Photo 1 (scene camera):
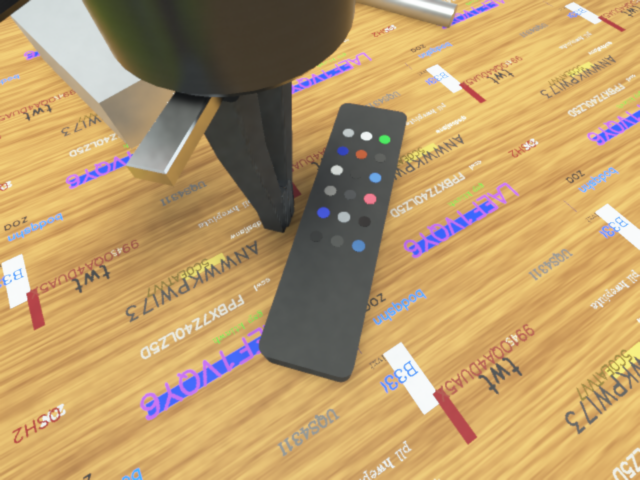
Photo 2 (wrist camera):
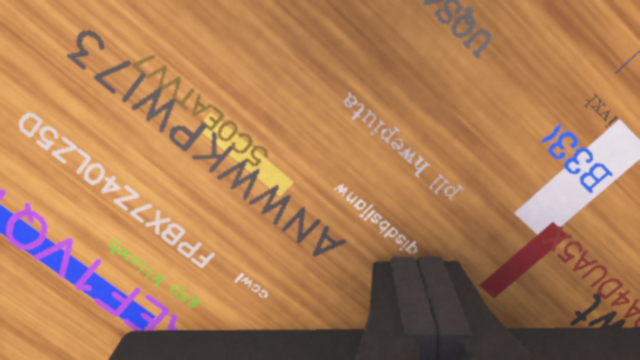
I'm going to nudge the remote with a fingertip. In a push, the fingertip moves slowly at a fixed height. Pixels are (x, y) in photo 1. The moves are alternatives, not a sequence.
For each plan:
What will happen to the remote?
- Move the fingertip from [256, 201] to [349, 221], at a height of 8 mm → It slides along with almost no turn.
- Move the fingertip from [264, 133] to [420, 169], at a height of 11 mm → It slides, and turns clockwise by about 40° (seen from above).
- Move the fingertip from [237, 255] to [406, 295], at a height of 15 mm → It slides, and turns counterclockwise by about 40° (seen from above).
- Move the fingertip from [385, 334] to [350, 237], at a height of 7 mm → It slides, and turns clockwise by about 10° (seen from above).
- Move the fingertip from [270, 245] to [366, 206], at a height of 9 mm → It slides along with almost no turn.
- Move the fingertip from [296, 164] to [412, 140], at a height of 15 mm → It slides, and turns clockwise by about 30° (seen from above).
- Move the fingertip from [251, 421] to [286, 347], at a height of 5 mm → It slides along with almost no turn.
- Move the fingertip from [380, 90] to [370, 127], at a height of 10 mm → It slides along with almost no turn.
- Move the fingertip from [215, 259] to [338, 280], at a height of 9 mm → It slides, and turns counterclockwise by about 20° (seen from above).
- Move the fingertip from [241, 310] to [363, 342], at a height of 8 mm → It slides, and turns counterclockwise by about 30° (seen from above).
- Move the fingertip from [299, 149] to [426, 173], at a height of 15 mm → It slides, and turns clockwise by about 40° (seen from above).
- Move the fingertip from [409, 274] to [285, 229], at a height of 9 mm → It slides, and turns clockwise by about 35° (seen from above).
